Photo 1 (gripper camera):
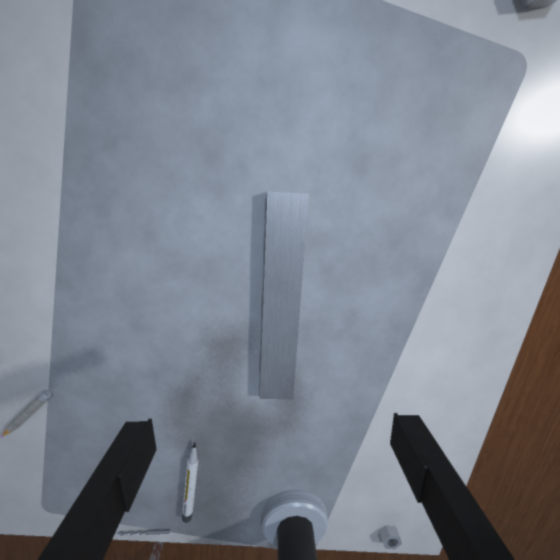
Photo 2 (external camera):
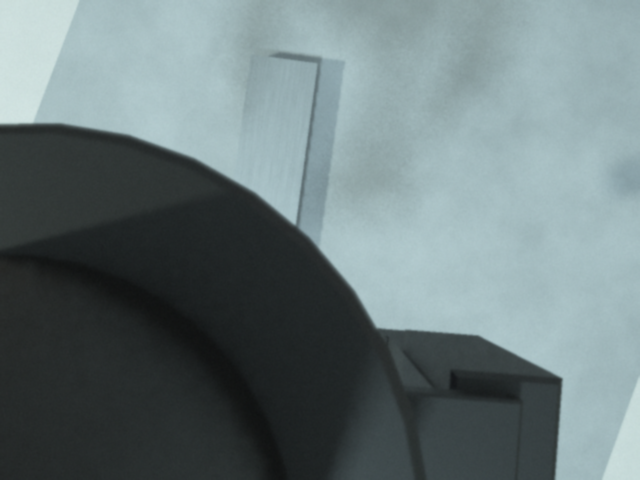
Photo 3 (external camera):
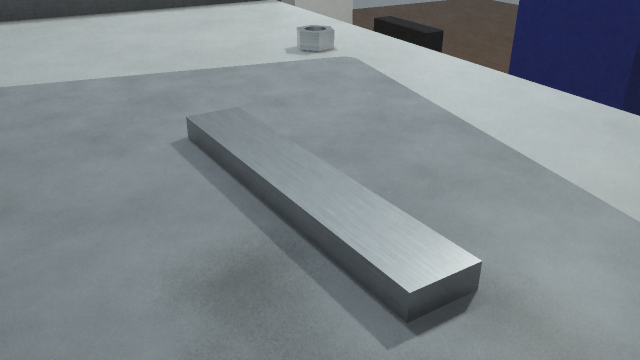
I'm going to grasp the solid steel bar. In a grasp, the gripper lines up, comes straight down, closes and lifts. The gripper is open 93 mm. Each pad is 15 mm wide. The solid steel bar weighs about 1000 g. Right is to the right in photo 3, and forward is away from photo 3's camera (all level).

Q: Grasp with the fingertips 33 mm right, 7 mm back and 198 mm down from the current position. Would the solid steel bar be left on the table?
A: No
